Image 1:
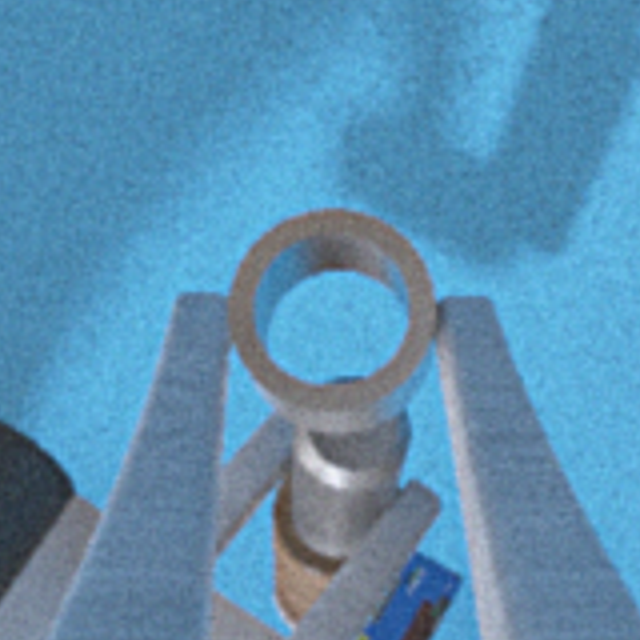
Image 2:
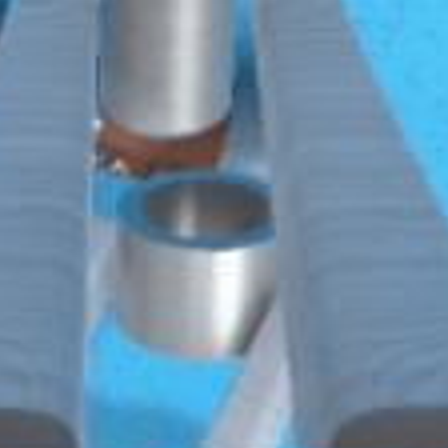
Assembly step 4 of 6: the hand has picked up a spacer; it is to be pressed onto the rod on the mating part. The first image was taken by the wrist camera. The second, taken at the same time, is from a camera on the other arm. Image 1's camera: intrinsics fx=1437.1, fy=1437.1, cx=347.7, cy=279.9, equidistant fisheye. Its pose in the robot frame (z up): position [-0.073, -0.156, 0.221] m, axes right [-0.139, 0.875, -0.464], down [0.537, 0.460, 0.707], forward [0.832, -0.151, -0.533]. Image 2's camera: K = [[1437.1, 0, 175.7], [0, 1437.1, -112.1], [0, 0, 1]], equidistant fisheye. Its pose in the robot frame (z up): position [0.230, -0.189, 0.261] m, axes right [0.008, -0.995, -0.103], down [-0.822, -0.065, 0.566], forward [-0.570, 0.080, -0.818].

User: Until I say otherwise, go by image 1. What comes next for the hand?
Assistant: Swing the spacer's back end 4.1° to the right and 8.4° away from the viewer, pivoting on its leading end. Shift the spacer 3.4 mm to the right and 6.0 mm toward the viewer. Then guide it straight on.
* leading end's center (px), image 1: x=339, y=339
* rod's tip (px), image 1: x=353, y=427
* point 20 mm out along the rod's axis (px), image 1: x=360, y=381
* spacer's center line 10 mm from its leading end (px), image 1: x=334, y=322
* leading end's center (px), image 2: x=205, y=207
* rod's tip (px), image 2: x=165, y=111
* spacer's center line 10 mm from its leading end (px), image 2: x=202, y=271
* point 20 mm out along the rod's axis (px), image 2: x=162, y=236
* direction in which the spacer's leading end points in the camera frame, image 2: [0.03, -0.97, -0.24]
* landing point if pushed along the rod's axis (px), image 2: x=210, y=97
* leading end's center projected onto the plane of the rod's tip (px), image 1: x=334, y=384
